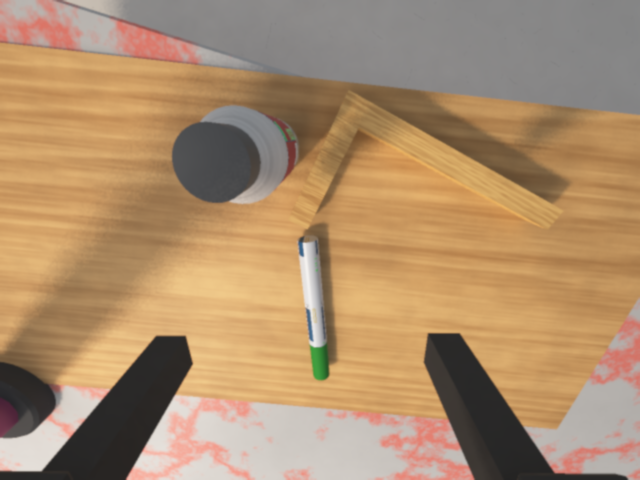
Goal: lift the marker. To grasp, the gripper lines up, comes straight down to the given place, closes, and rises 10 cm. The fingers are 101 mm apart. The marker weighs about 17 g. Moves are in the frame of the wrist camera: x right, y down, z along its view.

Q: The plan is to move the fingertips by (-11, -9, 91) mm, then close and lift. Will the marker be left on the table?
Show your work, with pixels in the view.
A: Open fingertips: (232, 288) and (363, 286)
Their height above the table: 24 mm
Way in: clear.
Between the pads: nothing. They close 8 mm short of it.
Answer: Yes.

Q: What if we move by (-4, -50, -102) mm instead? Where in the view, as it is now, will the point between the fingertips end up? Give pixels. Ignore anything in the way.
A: (120, 160)

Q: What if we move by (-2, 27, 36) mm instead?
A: (306, 370)
